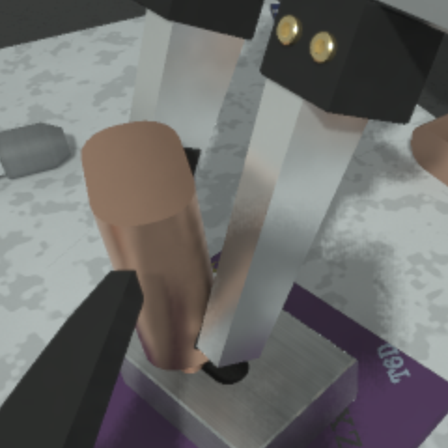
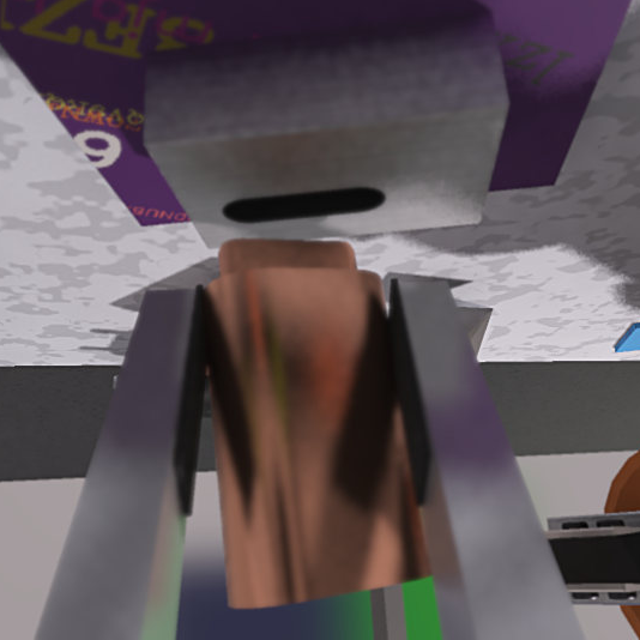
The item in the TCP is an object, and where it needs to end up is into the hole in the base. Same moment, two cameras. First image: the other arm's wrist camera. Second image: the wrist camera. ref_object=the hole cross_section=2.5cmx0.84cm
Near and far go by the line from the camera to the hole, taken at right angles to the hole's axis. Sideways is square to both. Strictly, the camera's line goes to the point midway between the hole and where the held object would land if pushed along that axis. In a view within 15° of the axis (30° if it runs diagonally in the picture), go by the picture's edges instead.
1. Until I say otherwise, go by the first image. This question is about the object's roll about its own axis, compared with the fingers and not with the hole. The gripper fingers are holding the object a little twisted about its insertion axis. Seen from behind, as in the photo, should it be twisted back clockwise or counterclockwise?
Counterclockwise
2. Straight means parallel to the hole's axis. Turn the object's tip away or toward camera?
toward
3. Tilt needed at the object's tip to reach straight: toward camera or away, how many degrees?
Toward, 5°
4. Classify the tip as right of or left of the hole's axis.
Left
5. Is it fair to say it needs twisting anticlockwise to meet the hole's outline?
Yes
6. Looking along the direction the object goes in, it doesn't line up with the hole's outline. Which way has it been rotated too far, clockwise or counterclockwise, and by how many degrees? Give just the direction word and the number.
clockwise 28
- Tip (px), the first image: [183, 335]
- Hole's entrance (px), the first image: [205, 350]
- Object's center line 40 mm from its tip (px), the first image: [147, 206]
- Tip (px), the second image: [287, 246]
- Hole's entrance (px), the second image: [303, 205]
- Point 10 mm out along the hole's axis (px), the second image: [307, 266]
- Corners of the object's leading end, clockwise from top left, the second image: [227, 237], [354, 241], [341, 254], [218, 251]
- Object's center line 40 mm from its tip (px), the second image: [323, 519]
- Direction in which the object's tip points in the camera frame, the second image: [-0.13, -0.94, 0.32]
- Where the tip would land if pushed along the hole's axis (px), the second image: [286, 215]
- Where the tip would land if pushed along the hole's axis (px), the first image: [187, 350]
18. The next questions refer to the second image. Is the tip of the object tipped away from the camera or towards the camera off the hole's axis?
Towards
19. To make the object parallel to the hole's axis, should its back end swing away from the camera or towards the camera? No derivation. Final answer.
Towards
